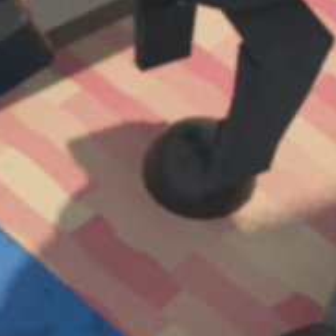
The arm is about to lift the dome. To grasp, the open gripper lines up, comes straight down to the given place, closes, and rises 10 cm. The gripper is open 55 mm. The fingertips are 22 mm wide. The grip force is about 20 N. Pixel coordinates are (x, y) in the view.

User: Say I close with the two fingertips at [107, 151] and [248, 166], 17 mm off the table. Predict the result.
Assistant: It slips out of the fingers as they lift.
